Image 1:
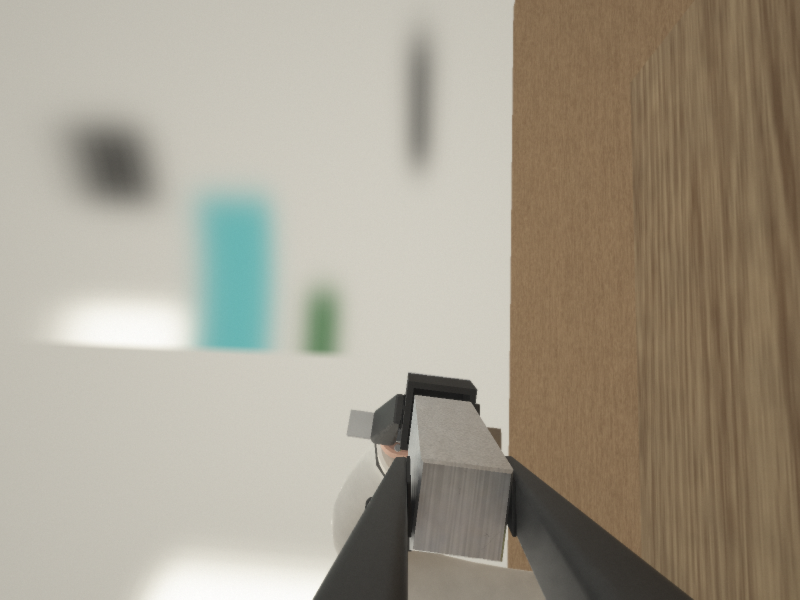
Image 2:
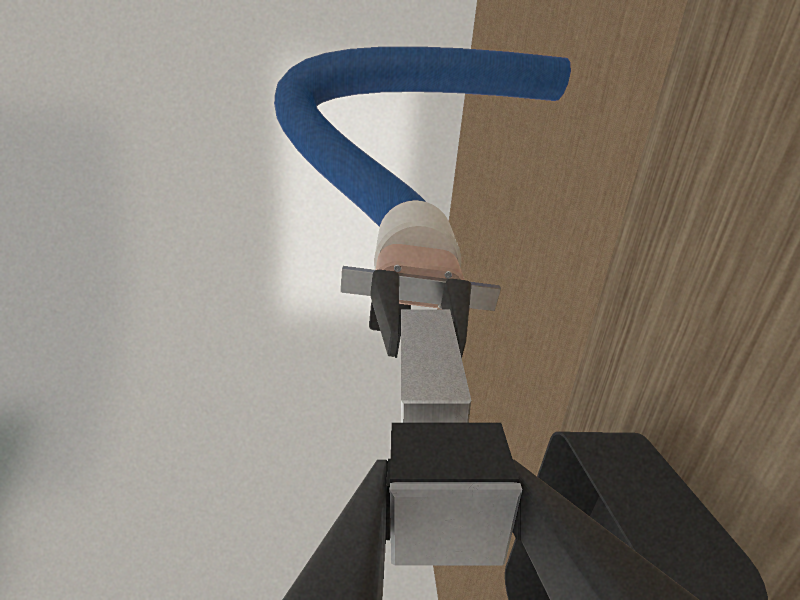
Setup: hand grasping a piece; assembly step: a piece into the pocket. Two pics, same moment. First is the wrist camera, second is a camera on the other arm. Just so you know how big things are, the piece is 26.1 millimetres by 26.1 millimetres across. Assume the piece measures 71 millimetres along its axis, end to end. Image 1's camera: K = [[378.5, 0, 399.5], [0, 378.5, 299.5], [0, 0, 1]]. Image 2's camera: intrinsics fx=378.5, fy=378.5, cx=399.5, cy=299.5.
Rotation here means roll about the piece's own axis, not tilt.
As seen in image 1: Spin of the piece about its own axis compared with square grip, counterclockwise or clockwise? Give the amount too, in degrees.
clockwise, 8°
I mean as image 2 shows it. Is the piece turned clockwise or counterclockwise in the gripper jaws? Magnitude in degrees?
counterclockwise, 8°
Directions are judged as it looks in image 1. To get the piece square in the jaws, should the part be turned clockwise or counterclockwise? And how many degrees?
counterclockwise, 8°
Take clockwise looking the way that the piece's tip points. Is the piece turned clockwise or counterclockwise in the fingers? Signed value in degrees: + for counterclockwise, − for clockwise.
-8
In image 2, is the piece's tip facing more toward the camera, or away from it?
toward
